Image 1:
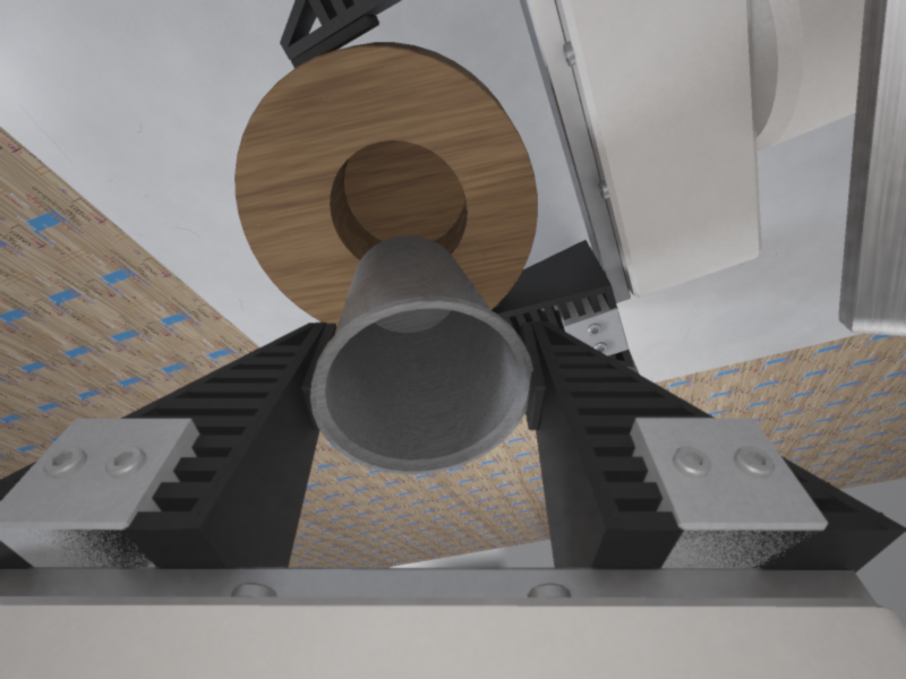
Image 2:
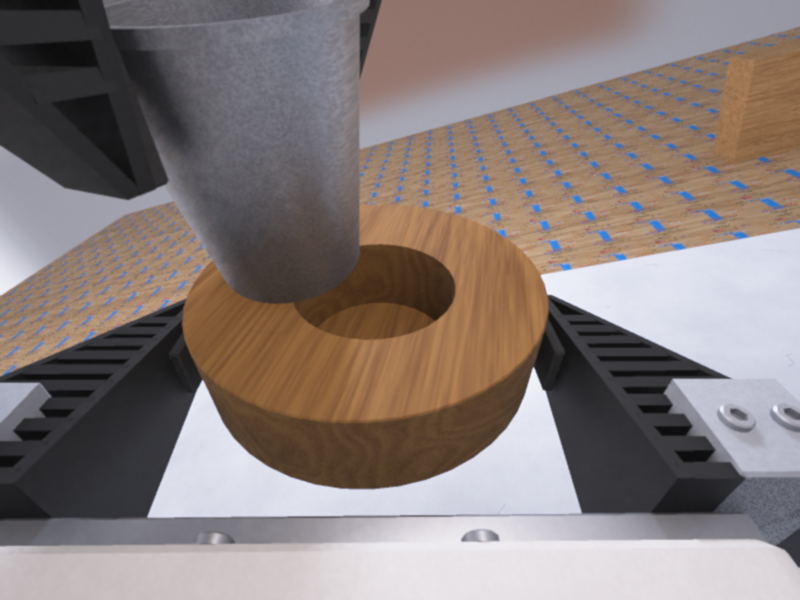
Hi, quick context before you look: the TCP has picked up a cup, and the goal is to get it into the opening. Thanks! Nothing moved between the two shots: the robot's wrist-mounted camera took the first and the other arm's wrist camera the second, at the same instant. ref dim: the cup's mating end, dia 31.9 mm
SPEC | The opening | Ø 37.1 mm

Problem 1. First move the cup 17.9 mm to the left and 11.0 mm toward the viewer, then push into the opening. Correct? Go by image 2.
Not yet. That move goes the wrong way. Swing the cup's rear end 3° to the right and 9° away from the viewer, pivoting on its tip. Shift the cup 17.9 mm to the right and 11.0 mm toward the viewer. Then push it straight in.
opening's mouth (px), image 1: (399, 213)
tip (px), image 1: (408, 288)
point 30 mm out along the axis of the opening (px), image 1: (386, 263)
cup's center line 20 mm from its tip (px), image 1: (414, 322)
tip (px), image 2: (292, 254)
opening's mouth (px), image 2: (374, 284)
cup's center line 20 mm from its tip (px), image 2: (270, 178)
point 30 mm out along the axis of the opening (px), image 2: (367, 149)
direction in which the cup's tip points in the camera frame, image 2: [0.02, 0.69, 0.73]
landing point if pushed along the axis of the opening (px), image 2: (295, 267)
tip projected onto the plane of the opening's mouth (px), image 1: (409, 282)
